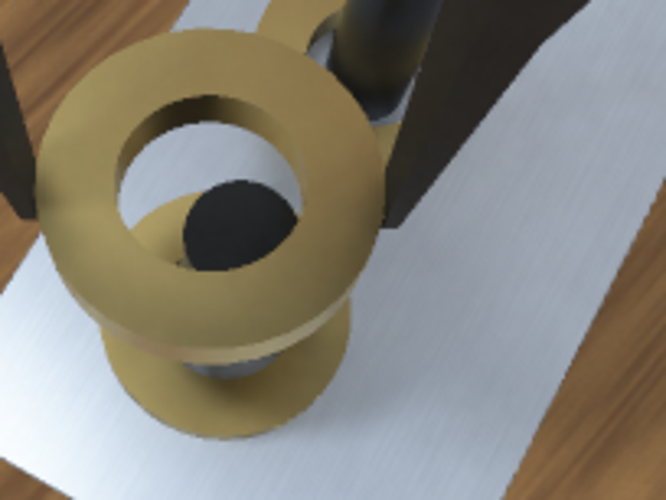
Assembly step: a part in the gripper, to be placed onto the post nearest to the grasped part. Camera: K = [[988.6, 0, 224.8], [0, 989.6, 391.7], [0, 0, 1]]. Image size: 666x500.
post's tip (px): (242, 236)
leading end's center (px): (210, 205)
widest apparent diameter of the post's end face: 119 px
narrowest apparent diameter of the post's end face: 112 px
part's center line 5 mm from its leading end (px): (210, 190)
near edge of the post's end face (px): (233, 292)
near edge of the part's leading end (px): (182, 362)
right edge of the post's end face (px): (300, 246)
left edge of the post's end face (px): (183, 226)
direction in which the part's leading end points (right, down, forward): [-0.02, 0.26, 0.97]
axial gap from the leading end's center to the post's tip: 3.9 mm
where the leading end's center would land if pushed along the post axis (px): (209, 214)

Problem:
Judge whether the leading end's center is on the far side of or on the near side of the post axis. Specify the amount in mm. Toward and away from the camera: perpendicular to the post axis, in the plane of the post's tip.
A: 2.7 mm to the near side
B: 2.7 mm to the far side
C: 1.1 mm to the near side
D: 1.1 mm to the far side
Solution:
B

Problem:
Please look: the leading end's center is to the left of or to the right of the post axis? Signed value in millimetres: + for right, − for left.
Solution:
-5.7

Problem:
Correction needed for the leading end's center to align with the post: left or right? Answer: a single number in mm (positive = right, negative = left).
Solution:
5.7

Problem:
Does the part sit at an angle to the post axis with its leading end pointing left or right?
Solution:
right
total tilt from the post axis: 5°
